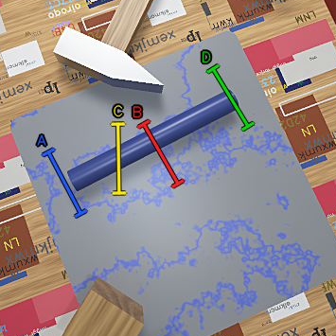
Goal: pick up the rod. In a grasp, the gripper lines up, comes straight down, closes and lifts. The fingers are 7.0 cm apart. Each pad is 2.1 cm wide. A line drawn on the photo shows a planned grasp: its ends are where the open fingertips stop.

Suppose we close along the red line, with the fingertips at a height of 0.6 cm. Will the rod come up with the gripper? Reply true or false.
true
